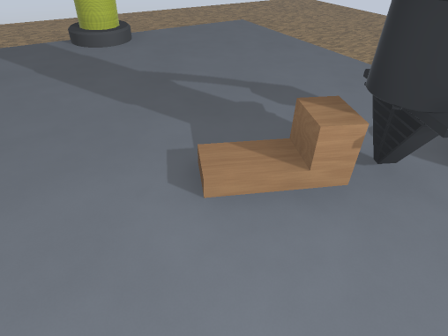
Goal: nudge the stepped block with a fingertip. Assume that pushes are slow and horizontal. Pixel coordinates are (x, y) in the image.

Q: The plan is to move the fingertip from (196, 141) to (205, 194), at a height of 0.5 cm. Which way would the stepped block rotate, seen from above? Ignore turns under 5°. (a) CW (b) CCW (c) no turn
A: b
